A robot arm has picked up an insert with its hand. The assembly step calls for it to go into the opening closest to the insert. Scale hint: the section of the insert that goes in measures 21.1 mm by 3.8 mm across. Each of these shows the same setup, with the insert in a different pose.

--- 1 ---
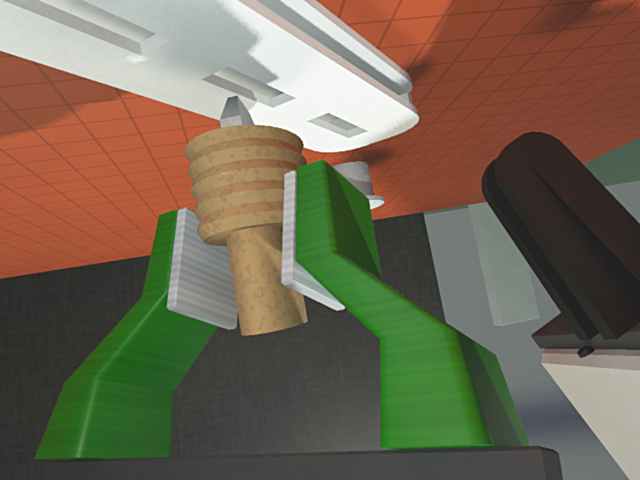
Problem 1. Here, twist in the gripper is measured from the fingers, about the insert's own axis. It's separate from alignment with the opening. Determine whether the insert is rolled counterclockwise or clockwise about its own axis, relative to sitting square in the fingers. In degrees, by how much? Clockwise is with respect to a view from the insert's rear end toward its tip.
Clockwise, 25 degrees
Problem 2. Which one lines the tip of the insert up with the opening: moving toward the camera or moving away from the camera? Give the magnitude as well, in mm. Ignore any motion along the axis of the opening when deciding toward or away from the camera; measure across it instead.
Away, 5.0 mm
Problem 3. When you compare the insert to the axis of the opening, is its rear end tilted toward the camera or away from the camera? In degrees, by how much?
Away, 2 degrees
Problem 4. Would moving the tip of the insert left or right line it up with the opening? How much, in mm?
Right, 3.3 mm
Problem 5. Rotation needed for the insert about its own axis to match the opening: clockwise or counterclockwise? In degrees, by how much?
Counterclockwise, 25 degrees
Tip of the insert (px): (239, 105)

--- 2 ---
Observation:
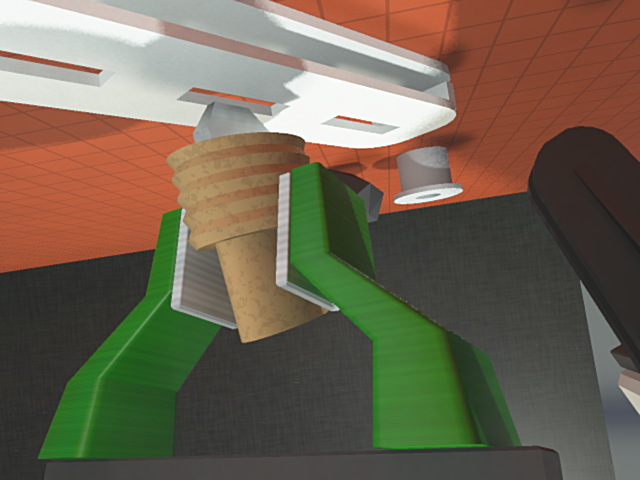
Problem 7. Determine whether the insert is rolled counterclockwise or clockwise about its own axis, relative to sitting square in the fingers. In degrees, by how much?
0 degrees
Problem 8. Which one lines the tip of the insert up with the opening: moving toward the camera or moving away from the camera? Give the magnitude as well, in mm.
Away, 3.9 mm
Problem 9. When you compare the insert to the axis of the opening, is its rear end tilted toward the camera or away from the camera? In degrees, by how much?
Away, 2 degrees
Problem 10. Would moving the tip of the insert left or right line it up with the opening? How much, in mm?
Right, 1.7 mm
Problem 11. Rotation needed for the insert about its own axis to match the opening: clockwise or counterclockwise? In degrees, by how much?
Counterclockwise, 16 degrees
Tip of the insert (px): (228, 106)

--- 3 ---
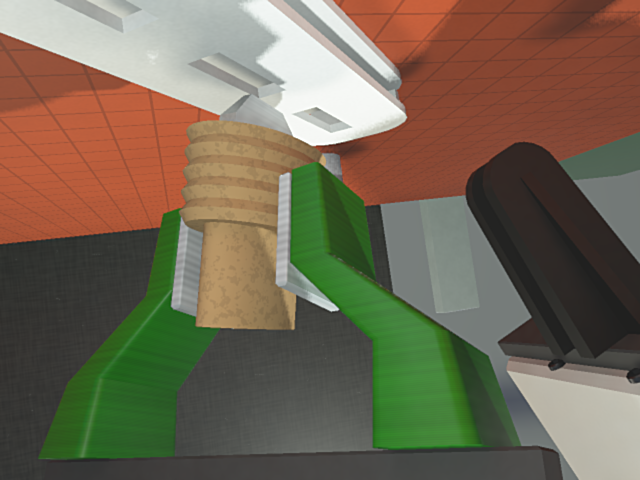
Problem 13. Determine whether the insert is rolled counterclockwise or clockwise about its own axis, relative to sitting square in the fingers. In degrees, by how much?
Clockwise, 1 degree
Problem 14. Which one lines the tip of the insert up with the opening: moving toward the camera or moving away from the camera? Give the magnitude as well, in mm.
Toward, 5.7 mm
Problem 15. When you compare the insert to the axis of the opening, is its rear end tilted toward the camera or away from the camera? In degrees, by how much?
Toward, 3 degrees
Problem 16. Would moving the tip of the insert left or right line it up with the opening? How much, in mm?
Left, 3.7 mm
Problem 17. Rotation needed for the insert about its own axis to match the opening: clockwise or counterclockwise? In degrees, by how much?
Clockwise, 5 degrees
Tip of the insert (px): (264, 104)

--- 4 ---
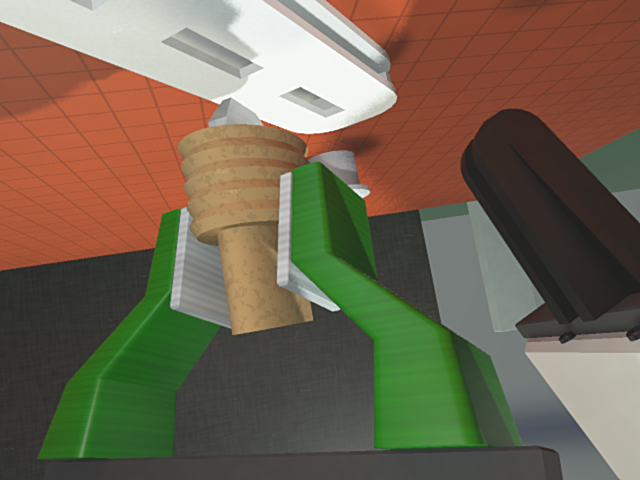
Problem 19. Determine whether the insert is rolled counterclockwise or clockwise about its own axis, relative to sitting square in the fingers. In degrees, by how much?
Clockwise, 11 degrees
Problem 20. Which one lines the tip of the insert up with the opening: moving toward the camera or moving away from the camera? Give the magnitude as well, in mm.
Away, 0.5 mm
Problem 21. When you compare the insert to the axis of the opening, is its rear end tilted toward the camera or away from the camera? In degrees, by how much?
0 degrees
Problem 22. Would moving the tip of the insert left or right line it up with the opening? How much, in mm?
Left, 3.0 mm
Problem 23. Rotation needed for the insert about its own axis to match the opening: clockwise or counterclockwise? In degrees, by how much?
Counterclockwise, 11 degrees
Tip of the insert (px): (240, 106)

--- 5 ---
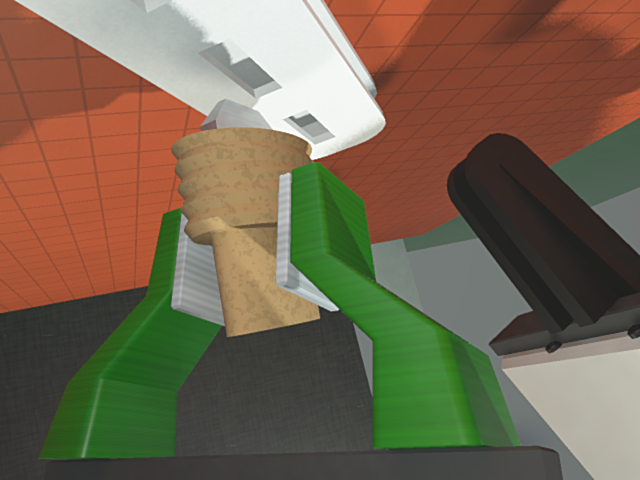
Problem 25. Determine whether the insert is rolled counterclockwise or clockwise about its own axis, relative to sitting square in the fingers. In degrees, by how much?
0 degrees
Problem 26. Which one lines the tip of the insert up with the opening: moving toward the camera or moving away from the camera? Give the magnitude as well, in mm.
Toward, 1.3 mm
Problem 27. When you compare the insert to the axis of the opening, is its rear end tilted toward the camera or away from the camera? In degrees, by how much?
Away, 4 degrees
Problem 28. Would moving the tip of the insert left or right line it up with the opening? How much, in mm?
Right, 2.6 mm
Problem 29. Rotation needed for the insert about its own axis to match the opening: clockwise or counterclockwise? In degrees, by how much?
Clockwise, 12 degrees
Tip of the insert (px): (239, 106)

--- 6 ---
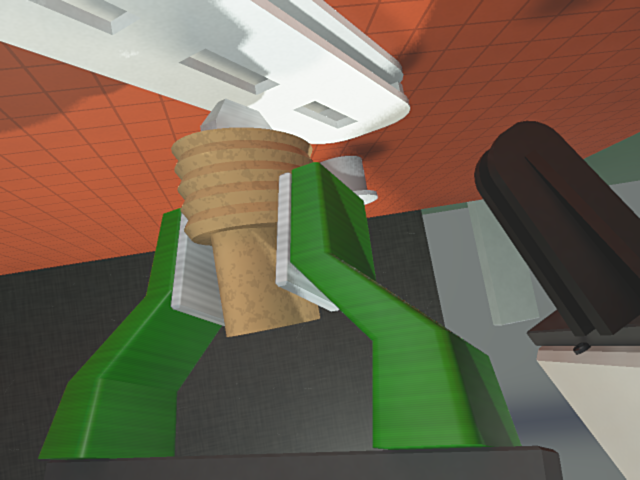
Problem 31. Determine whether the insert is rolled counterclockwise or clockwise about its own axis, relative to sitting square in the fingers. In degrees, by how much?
0 degrees
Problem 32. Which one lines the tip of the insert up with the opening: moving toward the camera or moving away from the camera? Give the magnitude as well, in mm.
0.0 mm
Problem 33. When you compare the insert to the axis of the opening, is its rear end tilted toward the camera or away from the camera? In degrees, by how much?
0 degrees
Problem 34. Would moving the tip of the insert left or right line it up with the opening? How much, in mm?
0.0 mm
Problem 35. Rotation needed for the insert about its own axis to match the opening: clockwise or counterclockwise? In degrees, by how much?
0 degrees
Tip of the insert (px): (239, 106)

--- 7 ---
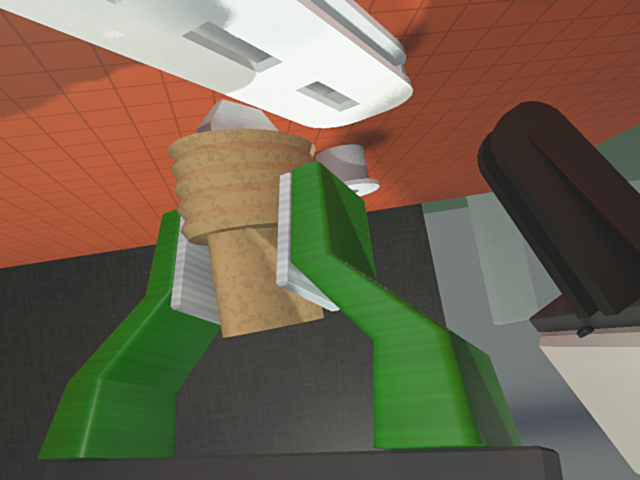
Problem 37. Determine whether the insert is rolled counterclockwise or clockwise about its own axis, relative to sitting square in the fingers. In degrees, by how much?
Counterclockwise, 6 degrees
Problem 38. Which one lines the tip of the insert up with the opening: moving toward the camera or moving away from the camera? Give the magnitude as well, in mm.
Toward, 1.2 mm
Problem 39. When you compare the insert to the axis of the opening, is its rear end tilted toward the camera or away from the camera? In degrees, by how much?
0 degrees
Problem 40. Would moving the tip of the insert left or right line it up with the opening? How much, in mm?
Right, 1.4 mm
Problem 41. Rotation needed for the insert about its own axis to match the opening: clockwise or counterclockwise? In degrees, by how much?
Clockwise, 6 degrees
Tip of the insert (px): (239, 106)

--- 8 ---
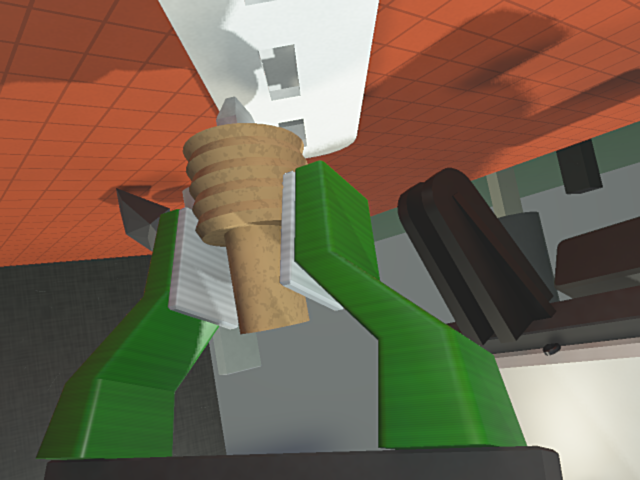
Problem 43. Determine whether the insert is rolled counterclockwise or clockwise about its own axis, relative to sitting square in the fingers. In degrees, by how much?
Clockwise, 21 degrees
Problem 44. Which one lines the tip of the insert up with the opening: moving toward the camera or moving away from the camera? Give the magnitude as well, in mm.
Away, 0.4 mm
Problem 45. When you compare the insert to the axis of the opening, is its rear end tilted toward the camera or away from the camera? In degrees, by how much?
0 degrees
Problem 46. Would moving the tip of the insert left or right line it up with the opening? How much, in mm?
Right, 9.5 mm
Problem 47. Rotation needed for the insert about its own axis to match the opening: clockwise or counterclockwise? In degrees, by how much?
Clockwise, 9 degrees
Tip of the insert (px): (238, 106)
